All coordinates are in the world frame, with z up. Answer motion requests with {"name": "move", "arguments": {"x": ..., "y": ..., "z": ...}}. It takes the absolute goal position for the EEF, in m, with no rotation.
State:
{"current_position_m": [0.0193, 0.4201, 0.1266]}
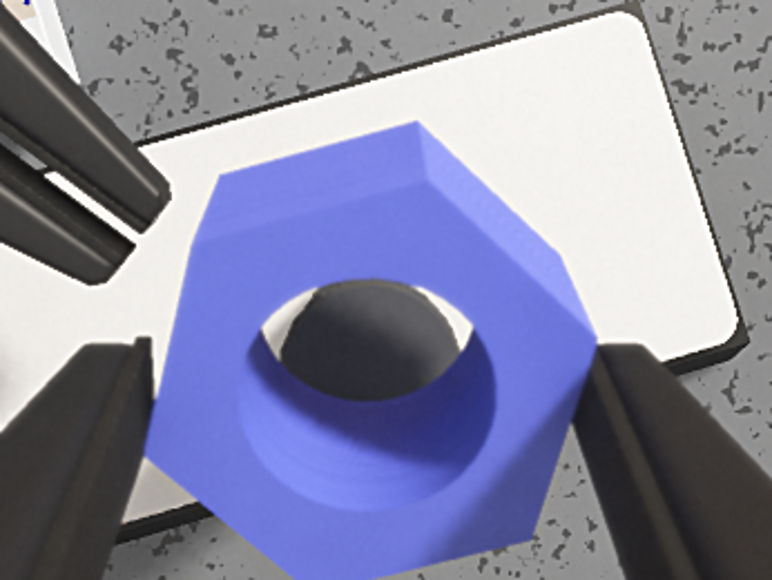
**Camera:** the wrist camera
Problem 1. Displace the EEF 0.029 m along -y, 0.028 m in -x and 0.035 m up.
{"name": "move", "arguments": {"x": -0.0087, "y": 0.3911, "z": 0.1616}}
